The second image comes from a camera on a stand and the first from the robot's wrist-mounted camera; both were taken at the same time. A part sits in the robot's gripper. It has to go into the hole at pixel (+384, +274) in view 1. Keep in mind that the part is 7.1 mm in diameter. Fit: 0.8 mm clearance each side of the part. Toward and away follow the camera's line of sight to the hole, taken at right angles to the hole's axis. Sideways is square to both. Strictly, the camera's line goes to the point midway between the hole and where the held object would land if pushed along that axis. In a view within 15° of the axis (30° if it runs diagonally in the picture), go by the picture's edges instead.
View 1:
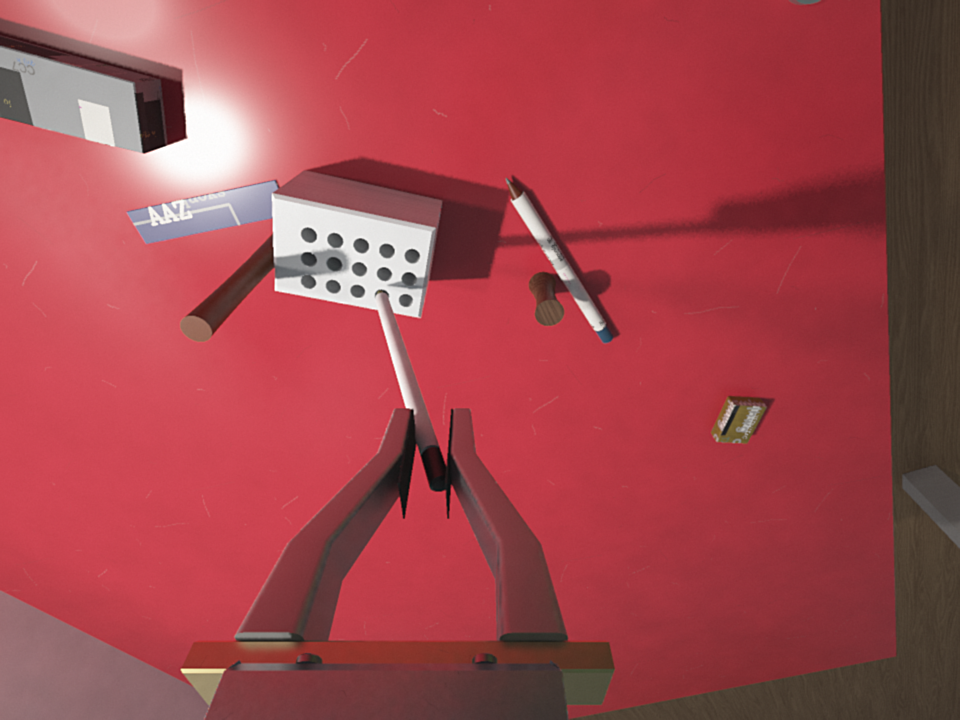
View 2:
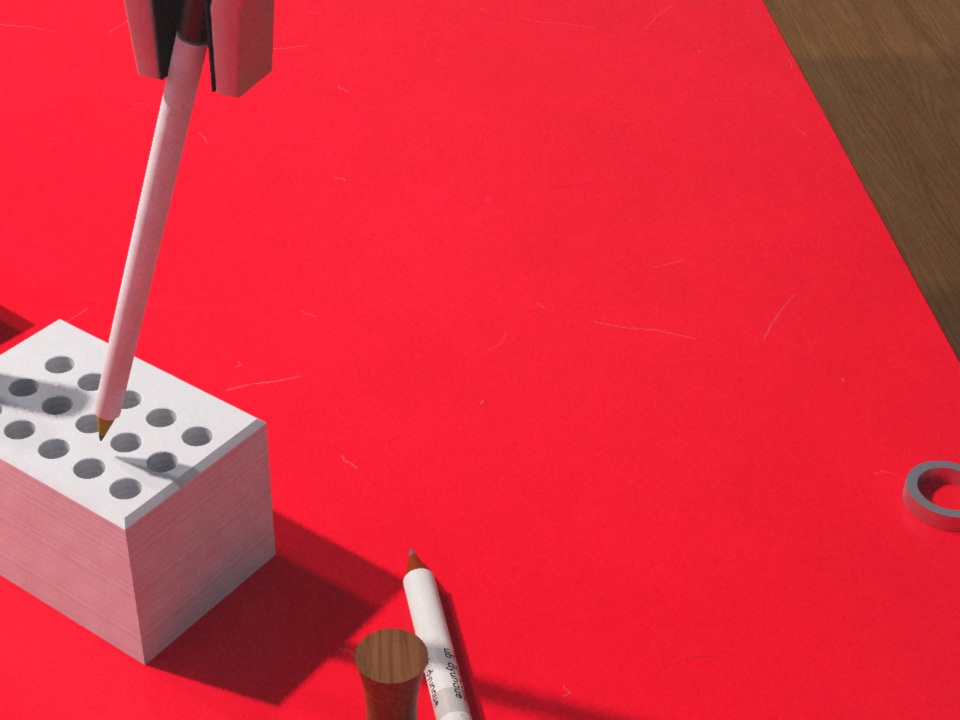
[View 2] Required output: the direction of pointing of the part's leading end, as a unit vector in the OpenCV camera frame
[-0.31, 0.70, 0.65]
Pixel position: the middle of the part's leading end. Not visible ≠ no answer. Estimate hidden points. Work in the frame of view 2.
[100, 440]
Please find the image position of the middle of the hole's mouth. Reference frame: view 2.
[126, 442]
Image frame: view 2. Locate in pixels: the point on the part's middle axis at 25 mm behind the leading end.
[115, 377]
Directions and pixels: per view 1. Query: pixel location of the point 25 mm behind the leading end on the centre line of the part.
[385, 309]
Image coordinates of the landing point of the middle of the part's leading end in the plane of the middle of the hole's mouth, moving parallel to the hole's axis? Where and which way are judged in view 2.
[102, 453]
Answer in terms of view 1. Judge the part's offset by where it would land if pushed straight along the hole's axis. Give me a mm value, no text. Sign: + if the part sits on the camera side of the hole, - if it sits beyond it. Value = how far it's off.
-7.7
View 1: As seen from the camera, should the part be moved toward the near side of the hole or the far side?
near
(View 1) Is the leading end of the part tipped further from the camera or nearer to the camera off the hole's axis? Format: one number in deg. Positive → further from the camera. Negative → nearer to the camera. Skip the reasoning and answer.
9
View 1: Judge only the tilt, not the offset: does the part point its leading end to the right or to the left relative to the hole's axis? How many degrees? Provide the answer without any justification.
15 degrees left
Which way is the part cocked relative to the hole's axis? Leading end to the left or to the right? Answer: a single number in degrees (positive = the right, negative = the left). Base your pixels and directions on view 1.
-15
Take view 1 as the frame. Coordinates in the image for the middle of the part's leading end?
[379, 289]
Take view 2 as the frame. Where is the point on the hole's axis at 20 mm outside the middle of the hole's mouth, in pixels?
[118, 385]
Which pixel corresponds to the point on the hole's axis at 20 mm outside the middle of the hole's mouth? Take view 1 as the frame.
[378, 290]
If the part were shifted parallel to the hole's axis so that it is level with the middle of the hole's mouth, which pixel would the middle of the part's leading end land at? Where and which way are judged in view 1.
[380, 285]
